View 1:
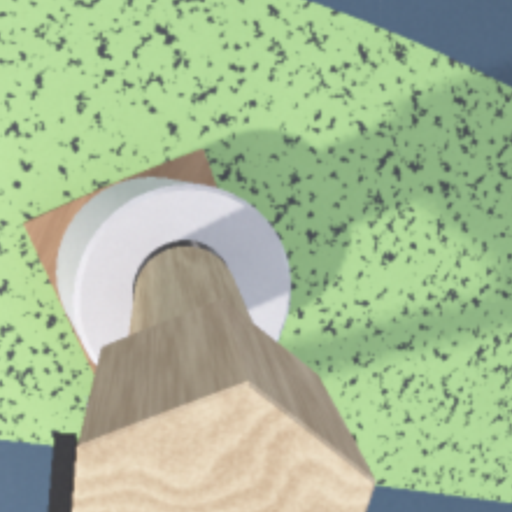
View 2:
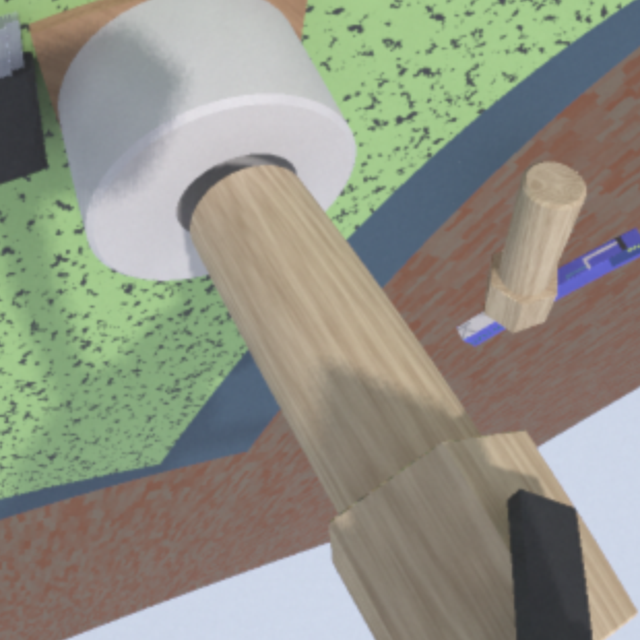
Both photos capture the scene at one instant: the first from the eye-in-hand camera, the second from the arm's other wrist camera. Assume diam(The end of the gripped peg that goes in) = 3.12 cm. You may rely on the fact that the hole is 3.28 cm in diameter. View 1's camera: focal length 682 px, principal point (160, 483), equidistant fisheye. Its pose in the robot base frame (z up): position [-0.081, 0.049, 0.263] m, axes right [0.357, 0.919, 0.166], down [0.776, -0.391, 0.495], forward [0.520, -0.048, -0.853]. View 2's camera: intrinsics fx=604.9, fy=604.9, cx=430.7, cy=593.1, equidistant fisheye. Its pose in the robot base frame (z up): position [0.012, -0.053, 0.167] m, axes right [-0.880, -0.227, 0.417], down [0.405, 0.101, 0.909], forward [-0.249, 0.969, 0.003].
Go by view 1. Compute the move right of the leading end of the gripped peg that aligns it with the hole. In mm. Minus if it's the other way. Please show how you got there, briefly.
Tip at (185, 294), hole at (183, 290)
Gap along the axis ≈ 6.4 mm
Pushed straight in, it lands at (179, 290)
Its miss has a component of 3.3 px left
Scale that way ≈ 3.05 px/mm
Offset = 3.3 / 3.05 = 1.1 mm
Answer: +1.1

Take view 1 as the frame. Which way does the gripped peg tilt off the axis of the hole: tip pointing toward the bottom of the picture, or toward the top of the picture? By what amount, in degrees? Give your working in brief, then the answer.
Tip at (185, 294)
50 mm back along its center line: (192, 347)
If it were straight, that would be at (243, 338)
The difference has a component of 7.4 px toward the bottom of the picture
At about 3.98 px/mm, that's 7.4 / 3.98 = 1.9 mm
Its back end leans asin(1.9 / 50) = 2° that way, so its tip points toward the top of the picture
Answer: 2° up

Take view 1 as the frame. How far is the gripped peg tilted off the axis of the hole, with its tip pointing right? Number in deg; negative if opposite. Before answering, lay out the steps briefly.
Tip at (185, 294)
50 mm back along its center line: (192, 347)
If it were straight, that would be at (243, 338)
The difference has a component of 48.9 px left
At about 3.96 px/mm, that's 48.9 / 3.96 = 12.3 mm
Its back end leans asin(12.3 / 50) = 14° that way, so its tip points right
Answer: +14
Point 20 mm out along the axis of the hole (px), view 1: (202, 304)
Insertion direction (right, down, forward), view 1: [-0.25, -0.46, 0.85]
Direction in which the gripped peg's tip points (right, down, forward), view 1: [0.00, -0.51, 0.86]
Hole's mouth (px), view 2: (237, 196)
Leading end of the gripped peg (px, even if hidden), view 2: (246, 211)
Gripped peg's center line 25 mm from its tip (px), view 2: (284, 270)
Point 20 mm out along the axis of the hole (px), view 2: (261, 254)
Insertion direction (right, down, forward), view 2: [-0.40, -0.91, -0.09]
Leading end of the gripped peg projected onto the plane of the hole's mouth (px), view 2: (239, 194)

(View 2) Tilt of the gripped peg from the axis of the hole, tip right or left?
Left
